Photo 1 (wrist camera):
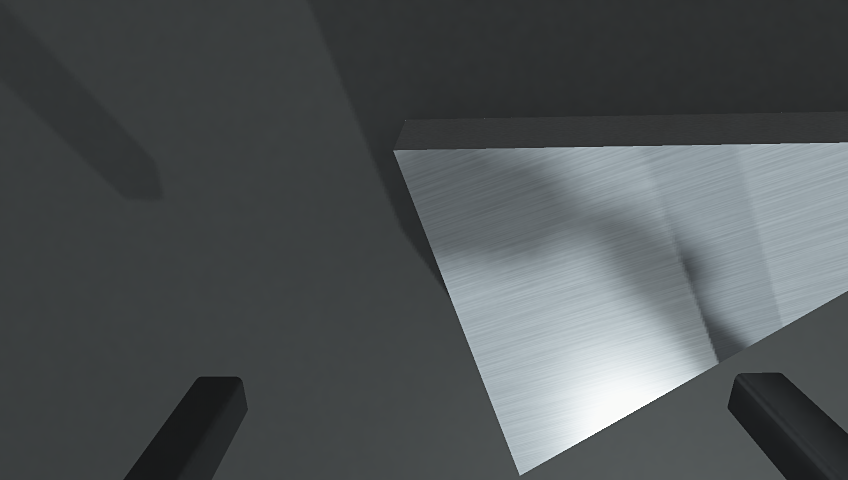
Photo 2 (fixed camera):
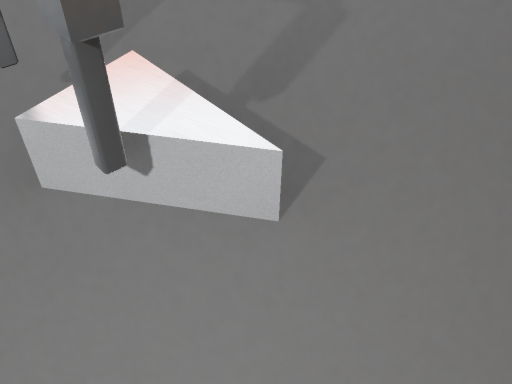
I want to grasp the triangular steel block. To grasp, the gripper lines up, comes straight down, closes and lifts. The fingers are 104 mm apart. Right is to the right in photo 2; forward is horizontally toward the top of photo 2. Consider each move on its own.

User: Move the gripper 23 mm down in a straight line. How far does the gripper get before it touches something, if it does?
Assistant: All the way

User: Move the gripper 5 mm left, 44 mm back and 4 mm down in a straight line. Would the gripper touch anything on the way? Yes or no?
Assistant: No
